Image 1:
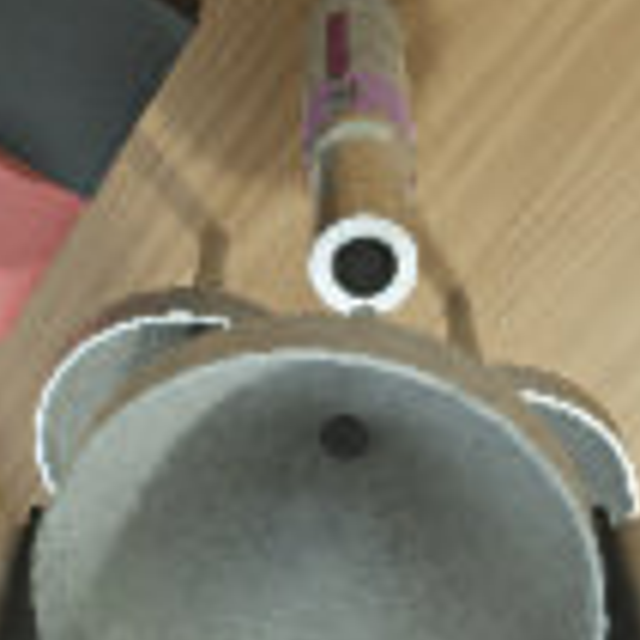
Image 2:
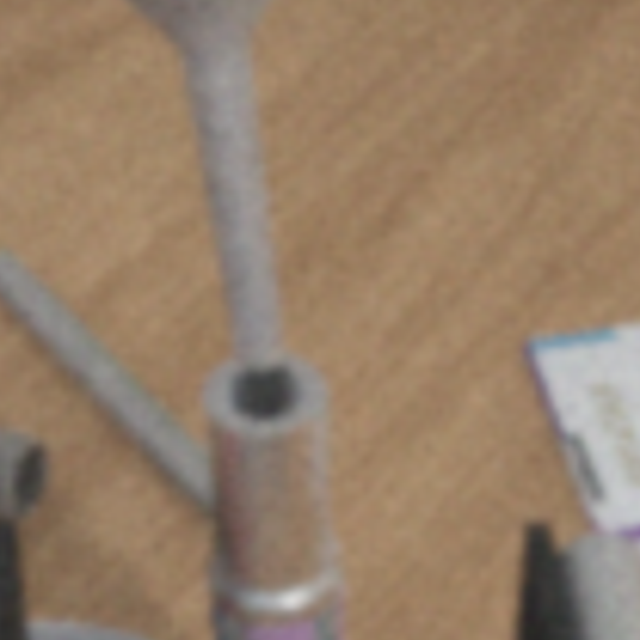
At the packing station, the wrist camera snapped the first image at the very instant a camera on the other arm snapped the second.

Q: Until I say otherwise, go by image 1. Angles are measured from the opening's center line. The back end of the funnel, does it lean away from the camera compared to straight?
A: No
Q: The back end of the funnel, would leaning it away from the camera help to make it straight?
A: Yes
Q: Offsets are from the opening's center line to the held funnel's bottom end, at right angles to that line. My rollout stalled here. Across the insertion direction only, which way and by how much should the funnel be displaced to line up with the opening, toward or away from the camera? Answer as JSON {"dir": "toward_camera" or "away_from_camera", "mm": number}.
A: {"dir": "toward_camera", "mm": 4.1}
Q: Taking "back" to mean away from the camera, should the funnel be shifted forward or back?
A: forward
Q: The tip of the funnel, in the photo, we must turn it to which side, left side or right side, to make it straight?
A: left
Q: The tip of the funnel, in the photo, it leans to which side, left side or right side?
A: right
